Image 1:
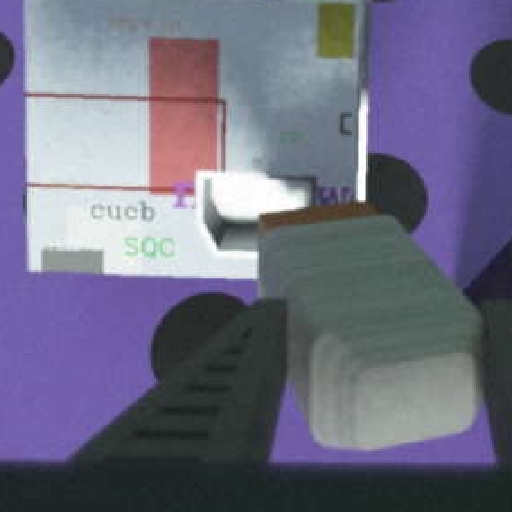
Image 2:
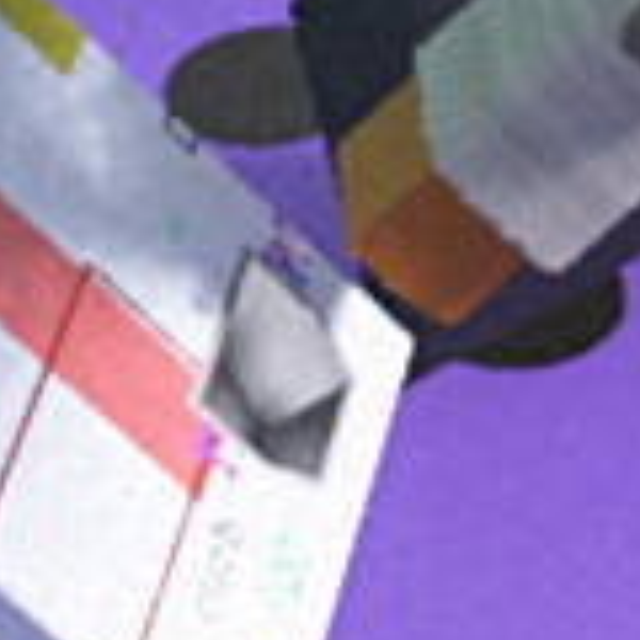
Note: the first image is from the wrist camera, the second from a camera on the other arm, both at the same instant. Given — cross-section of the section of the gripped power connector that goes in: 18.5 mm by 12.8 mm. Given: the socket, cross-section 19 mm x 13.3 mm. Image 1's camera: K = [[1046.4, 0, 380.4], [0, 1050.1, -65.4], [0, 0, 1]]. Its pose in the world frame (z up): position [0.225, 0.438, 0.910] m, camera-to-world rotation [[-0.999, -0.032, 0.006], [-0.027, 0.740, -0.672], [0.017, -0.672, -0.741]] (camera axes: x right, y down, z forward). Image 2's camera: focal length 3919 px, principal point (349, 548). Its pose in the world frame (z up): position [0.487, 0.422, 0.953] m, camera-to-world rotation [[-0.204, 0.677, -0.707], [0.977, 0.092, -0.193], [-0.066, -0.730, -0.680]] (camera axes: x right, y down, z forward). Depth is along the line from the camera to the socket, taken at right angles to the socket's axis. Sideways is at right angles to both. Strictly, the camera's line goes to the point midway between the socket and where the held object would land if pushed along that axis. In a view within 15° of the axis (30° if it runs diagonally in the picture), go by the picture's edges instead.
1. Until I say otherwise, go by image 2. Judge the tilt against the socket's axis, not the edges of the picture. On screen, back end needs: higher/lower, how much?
Lower, 9°
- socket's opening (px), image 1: (256, 216)
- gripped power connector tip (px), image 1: (312, 242)
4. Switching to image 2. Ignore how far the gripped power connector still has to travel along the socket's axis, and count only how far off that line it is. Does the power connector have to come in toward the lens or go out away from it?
in
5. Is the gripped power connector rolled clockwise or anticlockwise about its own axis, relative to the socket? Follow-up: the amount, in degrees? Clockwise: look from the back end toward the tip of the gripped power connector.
1° anticlockwise
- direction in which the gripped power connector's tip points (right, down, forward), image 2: [-0.71, 0.61, 0.34]
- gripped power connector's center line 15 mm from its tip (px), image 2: (521, 128)
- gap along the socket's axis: 10.2 mm
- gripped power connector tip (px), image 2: (392, 244)
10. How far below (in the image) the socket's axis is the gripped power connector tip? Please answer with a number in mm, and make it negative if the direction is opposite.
-4.7
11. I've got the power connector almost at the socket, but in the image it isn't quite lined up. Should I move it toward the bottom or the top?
bottom
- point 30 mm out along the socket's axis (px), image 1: (230, 297)
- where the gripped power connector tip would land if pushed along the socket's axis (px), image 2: (307, 298)
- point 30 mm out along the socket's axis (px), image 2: (543, 217)
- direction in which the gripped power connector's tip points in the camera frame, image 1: [-0.31, -0.11, 0.94]
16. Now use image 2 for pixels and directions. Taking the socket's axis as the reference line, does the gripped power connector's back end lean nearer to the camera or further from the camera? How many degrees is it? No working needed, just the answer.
16° further
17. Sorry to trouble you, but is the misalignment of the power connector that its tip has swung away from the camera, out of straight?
No
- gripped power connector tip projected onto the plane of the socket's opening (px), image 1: (317, 217)
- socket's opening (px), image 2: (280, 379)
